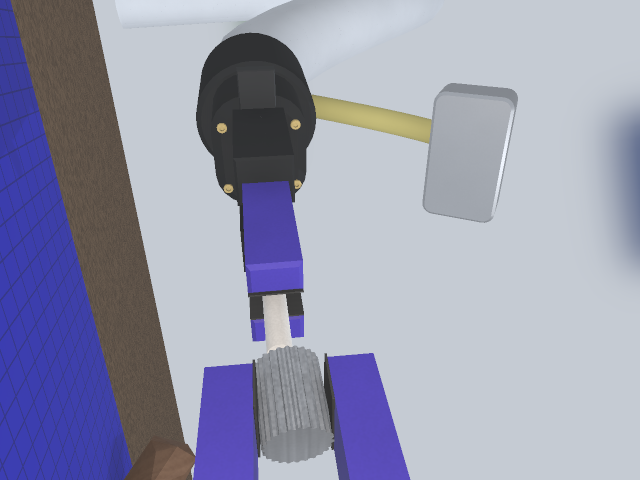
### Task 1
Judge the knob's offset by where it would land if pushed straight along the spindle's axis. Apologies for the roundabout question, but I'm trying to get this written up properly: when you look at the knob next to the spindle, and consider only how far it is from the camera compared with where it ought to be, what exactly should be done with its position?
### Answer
Move it farther from the camera
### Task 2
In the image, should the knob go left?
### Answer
Yes
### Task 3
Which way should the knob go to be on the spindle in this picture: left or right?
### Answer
left
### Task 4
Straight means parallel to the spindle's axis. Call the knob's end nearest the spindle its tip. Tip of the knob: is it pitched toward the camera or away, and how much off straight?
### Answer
Toward, 7.1°
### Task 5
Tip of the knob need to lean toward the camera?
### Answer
No
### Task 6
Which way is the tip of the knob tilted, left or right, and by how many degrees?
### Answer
Left, 1.7 degrees
